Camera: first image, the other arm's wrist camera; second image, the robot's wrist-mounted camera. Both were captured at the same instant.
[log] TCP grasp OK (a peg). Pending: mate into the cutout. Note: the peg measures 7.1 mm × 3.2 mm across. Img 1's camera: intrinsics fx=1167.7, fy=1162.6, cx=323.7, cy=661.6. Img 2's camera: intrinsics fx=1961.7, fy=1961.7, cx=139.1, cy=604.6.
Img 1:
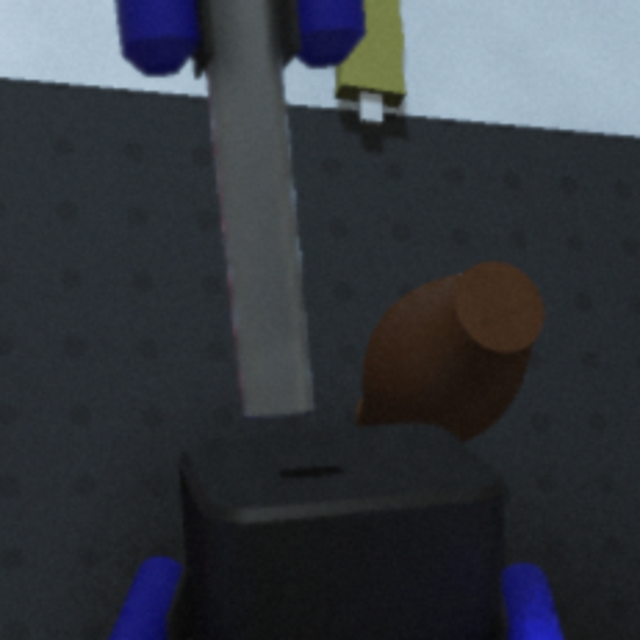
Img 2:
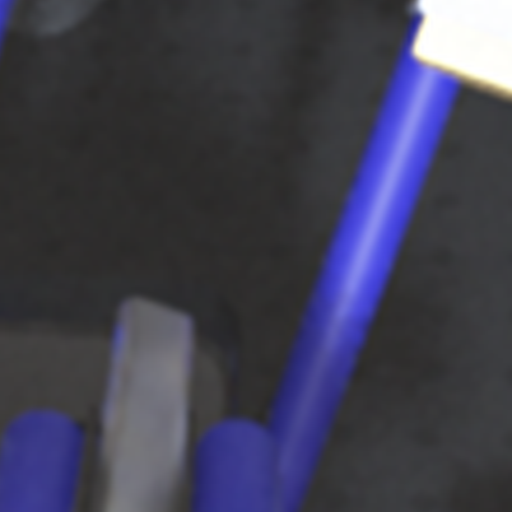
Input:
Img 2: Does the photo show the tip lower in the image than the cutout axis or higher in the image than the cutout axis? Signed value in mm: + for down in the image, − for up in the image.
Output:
-14.3
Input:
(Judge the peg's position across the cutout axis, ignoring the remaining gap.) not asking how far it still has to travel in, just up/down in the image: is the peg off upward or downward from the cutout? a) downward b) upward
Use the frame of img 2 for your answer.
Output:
b
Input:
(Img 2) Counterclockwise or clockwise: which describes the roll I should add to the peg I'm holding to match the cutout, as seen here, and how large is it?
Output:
Counterclockwise, 18°.
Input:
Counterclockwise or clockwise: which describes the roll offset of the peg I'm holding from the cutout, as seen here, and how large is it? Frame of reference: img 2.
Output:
Clockwise, 18°.
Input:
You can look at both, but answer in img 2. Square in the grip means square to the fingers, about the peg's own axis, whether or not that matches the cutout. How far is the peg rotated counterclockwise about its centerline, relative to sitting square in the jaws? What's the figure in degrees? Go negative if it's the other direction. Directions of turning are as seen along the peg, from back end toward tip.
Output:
-18
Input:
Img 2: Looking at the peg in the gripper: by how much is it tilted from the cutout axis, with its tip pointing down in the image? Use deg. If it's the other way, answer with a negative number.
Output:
-12
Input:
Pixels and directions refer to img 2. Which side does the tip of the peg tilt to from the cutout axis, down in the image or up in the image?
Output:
up
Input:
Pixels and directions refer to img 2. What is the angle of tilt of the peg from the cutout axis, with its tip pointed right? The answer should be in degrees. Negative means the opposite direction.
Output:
-1
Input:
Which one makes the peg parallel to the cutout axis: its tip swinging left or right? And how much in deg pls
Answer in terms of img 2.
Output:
1° right
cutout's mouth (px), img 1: (310, 472)
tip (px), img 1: (278, 416)
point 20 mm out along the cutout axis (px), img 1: (307, 291)
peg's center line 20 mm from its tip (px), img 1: (256, 199)
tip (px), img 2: (156, 320)
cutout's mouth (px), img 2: (93, 439)
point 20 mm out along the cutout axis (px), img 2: (73, 494)
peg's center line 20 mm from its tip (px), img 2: (146, 413)
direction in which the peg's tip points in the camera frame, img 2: [0.05, -0.51, 0.86]
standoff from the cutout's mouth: 10.9 mm
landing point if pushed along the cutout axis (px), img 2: (163, 299)
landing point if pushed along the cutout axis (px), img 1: (282, 520)
